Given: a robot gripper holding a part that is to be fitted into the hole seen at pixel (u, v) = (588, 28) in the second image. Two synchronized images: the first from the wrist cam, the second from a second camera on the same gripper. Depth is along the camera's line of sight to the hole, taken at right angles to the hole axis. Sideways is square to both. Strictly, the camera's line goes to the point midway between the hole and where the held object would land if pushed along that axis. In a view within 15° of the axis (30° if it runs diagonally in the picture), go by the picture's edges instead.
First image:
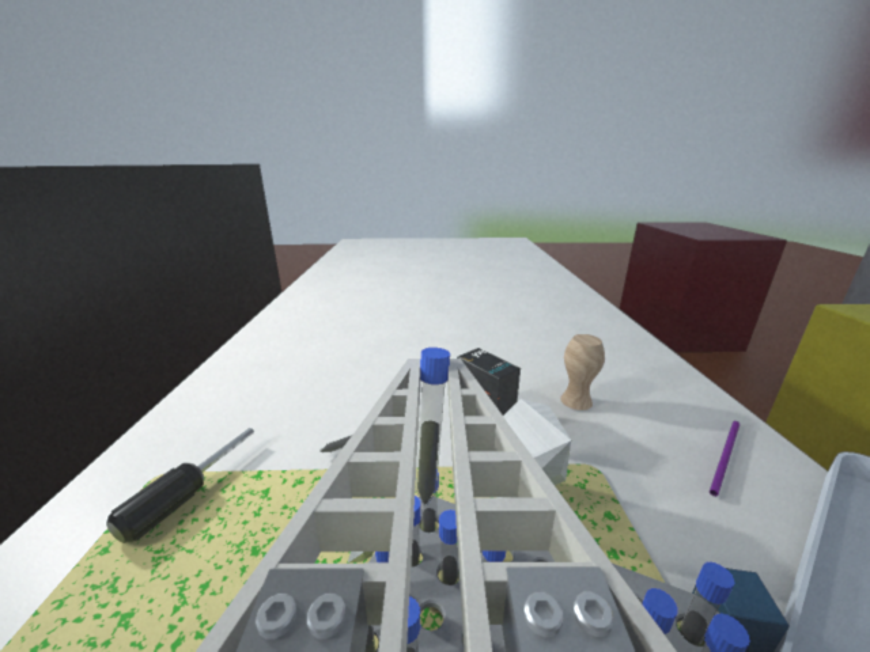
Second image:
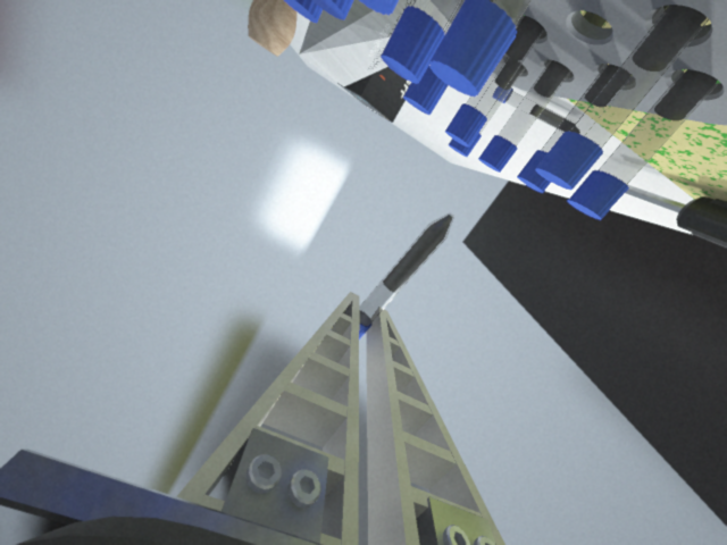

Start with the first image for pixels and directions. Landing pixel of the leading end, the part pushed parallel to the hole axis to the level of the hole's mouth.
[426, 595]

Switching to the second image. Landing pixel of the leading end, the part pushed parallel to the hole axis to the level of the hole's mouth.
[575, 42]

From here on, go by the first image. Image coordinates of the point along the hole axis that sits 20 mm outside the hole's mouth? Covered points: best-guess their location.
[430, 587]

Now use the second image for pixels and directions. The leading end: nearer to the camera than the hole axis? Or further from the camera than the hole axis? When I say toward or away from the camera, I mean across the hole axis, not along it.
further

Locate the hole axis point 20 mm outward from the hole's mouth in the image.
[538, 99]

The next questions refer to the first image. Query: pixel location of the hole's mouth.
[431, 615]

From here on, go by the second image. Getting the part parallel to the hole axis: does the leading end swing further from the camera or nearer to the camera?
further

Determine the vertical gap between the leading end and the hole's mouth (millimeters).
62 mm

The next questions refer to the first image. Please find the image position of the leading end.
[425, 504]

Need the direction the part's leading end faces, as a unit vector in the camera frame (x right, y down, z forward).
[-0.06, 0.95, 0.31]

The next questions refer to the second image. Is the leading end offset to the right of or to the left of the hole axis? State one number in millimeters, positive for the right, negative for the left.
-1

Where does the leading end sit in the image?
[452, 214]

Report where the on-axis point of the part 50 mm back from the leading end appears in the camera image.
[373, 304]

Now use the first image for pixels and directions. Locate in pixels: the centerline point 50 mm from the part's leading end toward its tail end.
[432, 399]
